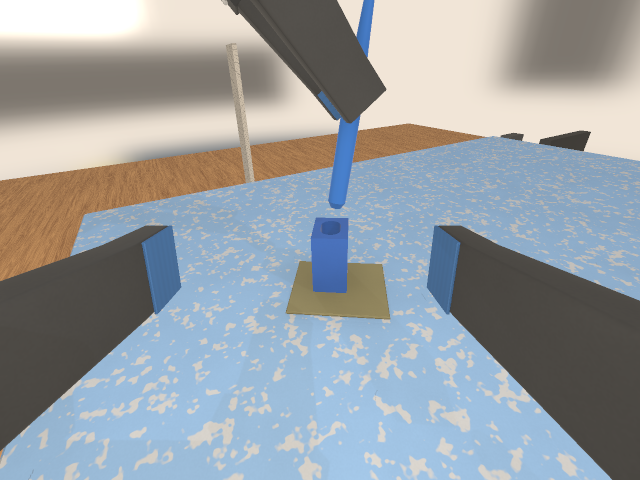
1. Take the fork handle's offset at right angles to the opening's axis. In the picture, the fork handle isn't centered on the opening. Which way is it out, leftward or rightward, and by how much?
Rightward, 3 mm
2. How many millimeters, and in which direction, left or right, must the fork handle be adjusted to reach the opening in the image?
3 mm, left
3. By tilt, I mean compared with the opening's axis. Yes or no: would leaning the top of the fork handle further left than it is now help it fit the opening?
yes
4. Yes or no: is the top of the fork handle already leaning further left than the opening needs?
no
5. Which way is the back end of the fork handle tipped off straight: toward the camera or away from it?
The back end is tipped away from the camera.
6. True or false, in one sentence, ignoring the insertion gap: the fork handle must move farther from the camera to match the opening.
False, it must not move farther from the camera.
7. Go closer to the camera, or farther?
Closer.
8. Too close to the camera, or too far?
Too far.
